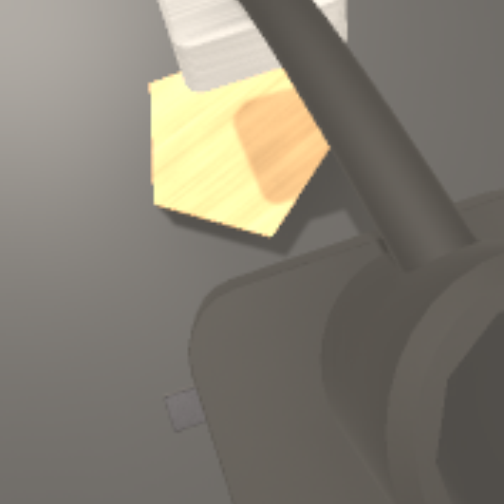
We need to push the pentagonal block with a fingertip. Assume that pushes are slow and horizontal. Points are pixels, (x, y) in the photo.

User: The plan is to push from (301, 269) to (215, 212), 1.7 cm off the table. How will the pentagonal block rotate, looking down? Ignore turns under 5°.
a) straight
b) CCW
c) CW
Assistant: c
